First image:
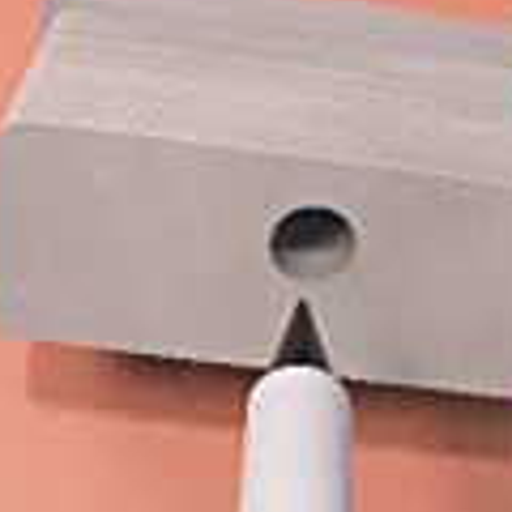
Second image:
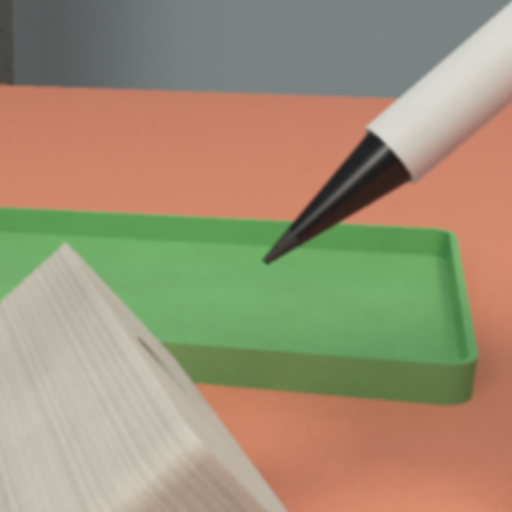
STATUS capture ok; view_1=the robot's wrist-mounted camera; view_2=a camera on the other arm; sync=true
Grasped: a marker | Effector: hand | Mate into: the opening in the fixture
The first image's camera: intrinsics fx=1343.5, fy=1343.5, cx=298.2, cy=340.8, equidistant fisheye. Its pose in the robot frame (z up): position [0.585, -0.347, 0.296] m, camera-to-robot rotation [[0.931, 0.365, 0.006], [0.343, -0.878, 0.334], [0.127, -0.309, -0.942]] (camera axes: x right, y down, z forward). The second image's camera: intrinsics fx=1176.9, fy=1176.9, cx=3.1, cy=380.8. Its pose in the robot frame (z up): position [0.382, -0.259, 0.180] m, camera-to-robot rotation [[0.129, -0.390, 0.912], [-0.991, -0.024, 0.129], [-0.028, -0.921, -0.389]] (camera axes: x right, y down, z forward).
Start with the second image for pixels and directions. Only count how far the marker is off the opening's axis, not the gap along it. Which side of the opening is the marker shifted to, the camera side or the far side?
The camera side, 3.9 mm.

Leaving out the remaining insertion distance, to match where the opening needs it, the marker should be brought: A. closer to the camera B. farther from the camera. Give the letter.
B

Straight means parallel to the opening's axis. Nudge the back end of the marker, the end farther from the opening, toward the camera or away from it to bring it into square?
Away from it

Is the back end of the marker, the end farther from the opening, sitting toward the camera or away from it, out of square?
Toward the camera

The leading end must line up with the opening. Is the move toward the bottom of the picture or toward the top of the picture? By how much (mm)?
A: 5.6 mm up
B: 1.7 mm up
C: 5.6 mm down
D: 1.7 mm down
D

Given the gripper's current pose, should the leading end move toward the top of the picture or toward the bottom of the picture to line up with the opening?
Down
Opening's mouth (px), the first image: (312, 245)
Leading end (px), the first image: (302, 303)
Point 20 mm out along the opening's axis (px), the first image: (316, 306)
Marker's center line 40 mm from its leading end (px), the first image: (297, 469)
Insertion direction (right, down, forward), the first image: [-0.02, -0.52, 0.86]
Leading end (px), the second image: (264, 262)
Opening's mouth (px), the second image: (162, 364)
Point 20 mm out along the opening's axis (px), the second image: (246, 291)
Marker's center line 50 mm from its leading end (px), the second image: (497, 64)
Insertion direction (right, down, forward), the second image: [-0.73, 0.66, 0.17]
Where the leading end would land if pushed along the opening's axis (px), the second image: (154, 358)
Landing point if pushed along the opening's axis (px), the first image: (299, 224)
